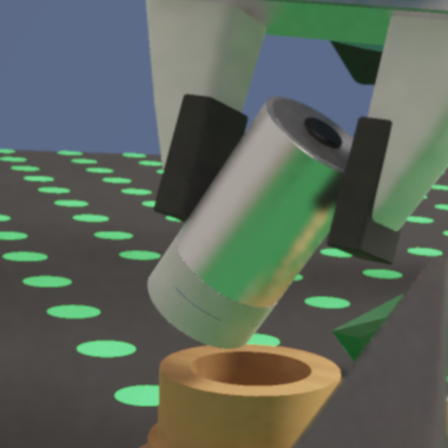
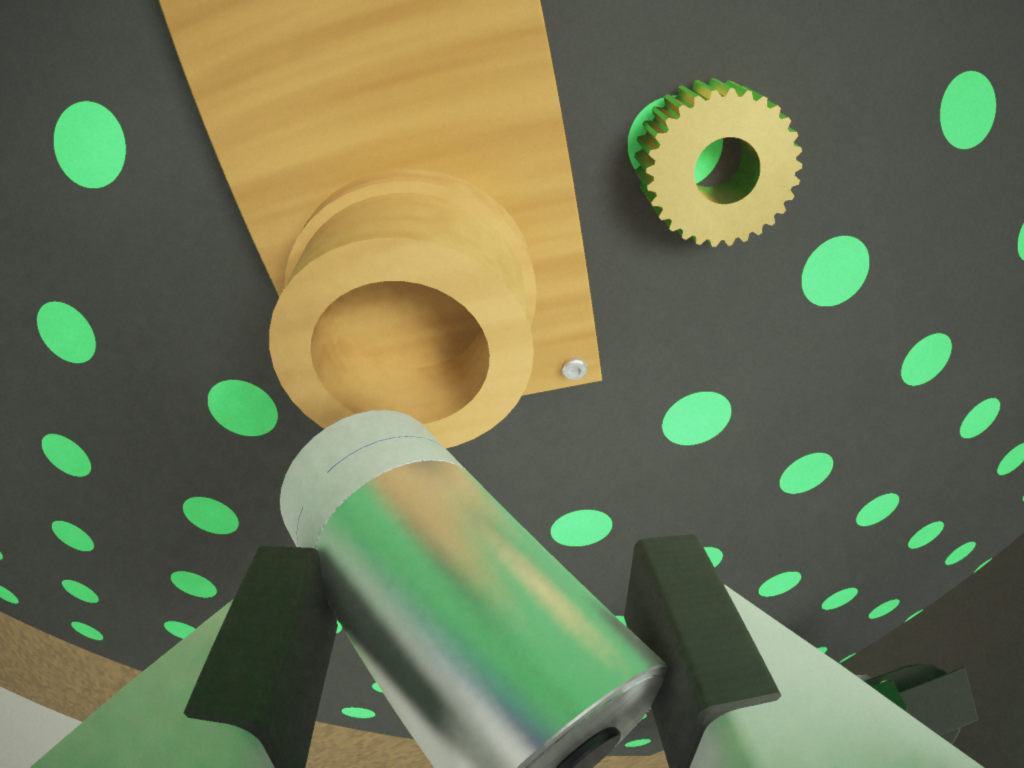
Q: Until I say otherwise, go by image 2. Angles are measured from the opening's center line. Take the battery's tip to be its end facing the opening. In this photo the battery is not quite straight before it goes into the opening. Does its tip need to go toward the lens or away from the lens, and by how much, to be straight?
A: Toward the lens, 14°

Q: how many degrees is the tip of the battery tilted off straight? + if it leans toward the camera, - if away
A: -14°

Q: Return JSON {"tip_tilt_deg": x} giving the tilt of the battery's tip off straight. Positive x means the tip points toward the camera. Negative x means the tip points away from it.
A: {"tip_tilt_deg": -14}

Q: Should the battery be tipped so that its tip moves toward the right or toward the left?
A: Its tip should move toward the right.

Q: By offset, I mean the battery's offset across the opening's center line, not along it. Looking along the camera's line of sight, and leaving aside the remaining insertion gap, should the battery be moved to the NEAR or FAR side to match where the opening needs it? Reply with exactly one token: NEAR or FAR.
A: NEAR

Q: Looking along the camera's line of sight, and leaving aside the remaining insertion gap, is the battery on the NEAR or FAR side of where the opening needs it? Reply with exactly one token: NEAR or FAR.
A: FAR

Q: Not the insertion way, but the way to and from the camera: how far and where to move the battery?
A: 12.9 mm closer to the camera

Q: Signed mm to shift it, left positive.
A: -2.8 mm

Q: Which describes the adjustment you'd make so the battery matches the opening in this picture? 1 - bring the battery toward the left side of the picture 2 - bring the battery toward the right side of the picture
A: 2

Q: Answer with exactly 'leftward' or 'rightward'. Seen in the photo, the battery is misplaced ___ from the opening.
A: leftward
